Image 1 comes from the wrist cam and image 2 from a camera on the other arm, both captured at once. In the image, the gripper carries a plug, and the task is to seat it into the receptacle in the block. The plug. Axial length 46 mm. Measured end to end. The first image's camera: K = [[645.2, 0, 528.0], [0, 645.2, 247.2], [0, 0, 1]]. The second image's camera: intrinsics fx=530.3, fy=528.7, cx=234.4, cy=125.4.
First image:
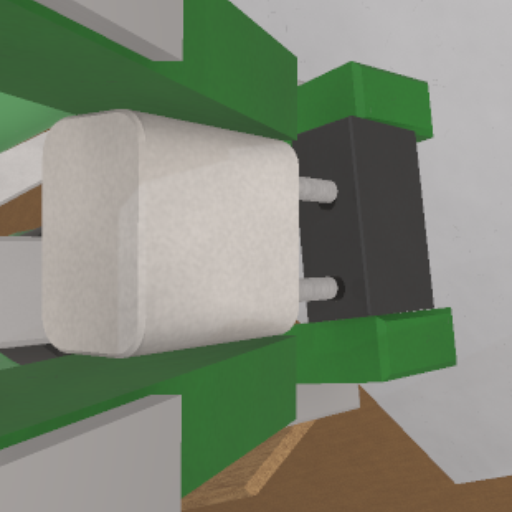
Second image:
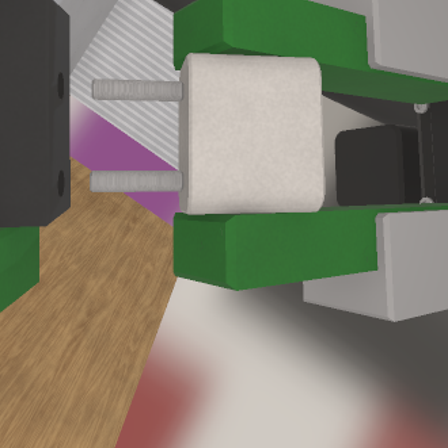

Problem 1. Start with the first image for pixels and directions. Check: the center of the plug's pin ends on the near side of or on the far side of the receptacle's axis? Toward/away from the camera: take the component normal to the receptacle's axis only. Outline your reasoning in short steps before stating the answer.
The first image: tip at [330, 239], receptacle at [331, 243]
The second image: tip at [91, 134], receptacle at [61, 134]
Let g be the gap along the axis, d the offset away from the first image's camera, and s the offset downward in the first image
s ≈ -0.7 mm
In the first image it looks 0.1 mm out along the axis: 0.74 g + 0.67 d = 0.1
In the second image it looks 5.8 mm out along the axis: 0.98 g - 0.21 d - 0.03 s = 5.8
Solving: g = 4.8 mm, d = -5.1 mm
=> Near side
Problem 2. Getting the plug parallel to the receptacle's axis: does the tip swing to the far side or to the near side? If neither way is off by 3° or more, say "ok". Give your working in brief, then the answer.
If it were straight, the plug would be seen about 48° from end-on
It's seen about 42° from end-on
Its rear end leans 48 - 42 = 6° to the near side, so its tip points to the far side
=> Near side
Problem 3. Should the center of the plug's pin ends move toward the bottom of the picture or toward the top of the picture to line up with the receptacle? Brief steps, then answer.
Tip at [330, 239], receptacle at [331, 243]
Gap along the axis ≈ 4.8 mm
Pushed straight in, it lands at [348, 240]
Its miss has a component of 3.2 px toward the top of the picture
Scale that way ≈ 4.84 px/mm
Offset = 3.2 / 4.84 = 0.7 mm
=> Down
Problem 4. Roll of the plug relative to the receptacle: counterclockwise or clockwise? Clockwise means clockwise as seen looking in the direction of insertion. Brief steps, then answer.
Across its tip, its midline runs from [330, 181] to [330, 298]
Matched to the receptacle, that would run from [324, 182] to [336, 298]
So it's rolled about 8° clockwise
=> Clockwise
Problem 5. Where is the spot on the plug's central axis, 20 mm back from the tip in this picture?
[248, 237]
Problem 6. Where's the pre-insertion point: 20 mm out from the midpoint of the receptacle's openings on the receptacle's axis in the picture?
[246, 241]
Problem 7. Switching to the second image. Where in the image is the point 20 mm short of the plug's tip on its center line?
[188, 135]
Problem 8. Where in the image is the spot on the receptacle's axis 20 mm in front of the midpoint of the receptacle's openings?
[165, 134]
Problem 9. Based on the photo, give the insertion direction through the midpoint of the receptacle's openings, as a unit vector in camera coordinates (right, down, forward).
[-1.00, 0.00, -0.10]
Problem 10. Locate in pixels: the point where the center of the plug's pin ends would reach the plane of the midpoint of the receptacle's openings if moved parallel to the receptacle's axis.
[66, 134]
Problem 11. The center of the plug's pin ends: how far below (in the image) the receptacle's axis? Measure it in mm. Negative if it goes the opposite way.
0.0
